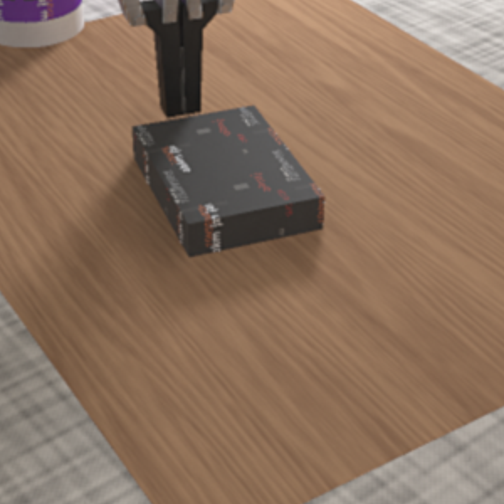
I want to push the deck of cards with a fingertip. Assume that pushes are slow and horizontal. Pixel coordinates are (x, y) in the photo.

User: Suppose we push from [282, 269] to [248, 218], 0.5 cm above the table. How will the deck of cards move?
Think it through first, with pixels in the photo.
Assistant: In the photo, it goes mostly up.
The center of mass is at [223, 175]. Projected to the push's height, it's at [223, 182].
The push's line passes through the center of mass.
Pushing up, through the center of mass, slides it with almost no turn.
Answer: It slides along with almost no turn.
